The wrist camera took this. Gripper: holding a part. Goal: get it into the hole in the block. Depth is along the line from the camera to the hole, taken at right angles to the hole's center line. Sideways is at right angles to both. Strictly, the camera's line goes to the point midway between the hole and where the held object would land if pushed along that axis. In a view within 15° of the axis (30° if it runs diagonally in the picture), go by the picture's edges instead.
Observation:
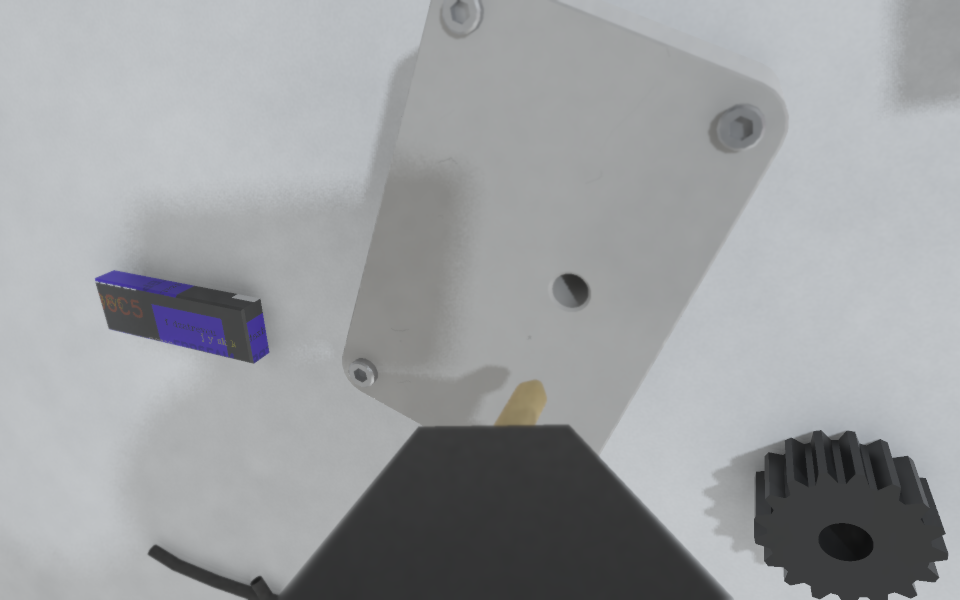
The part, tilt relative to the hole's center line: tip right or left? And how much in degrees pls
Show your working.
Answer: Tip at (536, 385)
10 mm back along its center line: (514, 424)
If it were straight, that would be at (514, 424)
The difference has a component of 0.9 px right
At about 7.6 px/mm, that's 0.9 / 7.6 = 0.1 mm
Its tail end leans asin(0.1 / 10) = 1° that way, so its tip points left
=> left, 1 deg
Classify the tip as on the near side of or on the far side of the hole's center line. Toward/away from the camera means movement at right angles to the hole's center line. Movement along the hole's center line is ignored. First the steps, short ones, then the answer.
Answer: Tip at (536, 385), hole at (569, 292)
Gap along the axis ≈ 11.5 mm
Pushed straight in, it lands at (557, 349)
Its miss has a component of 55.0 px to the far side
Scale that way ≈ 5.49 px/mm
Offset = 55.0 / 5.49 = 10.0 mm
=> far side
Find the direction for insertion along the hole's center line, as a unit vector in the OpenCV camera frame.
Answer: [0.37, -0.40, 0.84]
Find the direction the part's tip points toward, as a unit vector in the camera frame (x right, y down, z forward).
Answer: [0.36, -0.40, 0.84]
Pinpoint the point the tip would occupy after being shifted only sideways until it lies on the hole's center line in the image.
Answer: (548, 324)
